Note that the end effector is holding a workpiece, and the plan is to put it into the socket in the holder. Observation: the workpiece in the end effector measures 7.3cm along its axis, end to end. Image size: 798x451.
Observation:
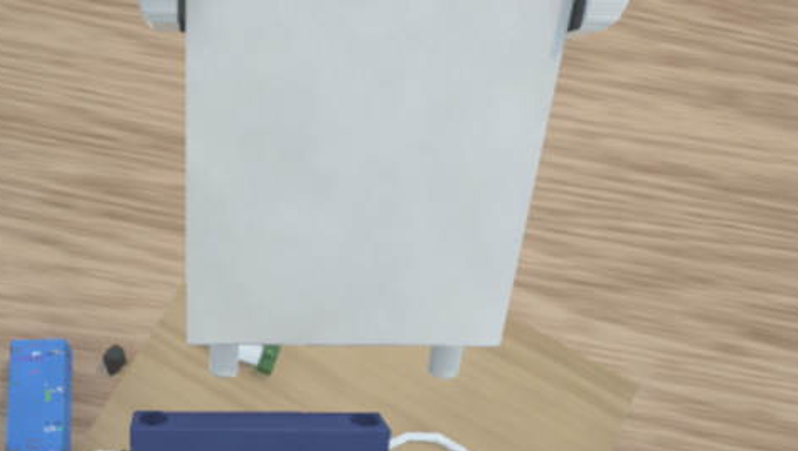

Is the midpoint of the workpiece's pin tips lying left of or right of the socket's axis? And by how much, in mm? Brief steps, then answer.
Tip at [333, 374], socket at [259, 419]
Gap along the axis ≈ 9.1 mm
Pushed straight in, it lands at [328, 421]
Its miss has a component of 69.1 px right
Scale that way ≈ 5.52 px/mm
Offset = 69.1 / 5.52 = 12.5 mm
=> 12.5 mm right

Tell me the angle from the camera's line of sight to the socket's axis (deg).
65

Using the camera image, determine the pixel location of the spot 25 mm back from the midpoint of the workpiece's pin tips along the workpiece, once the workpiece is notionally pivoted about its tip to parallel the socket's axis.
[348, 228]
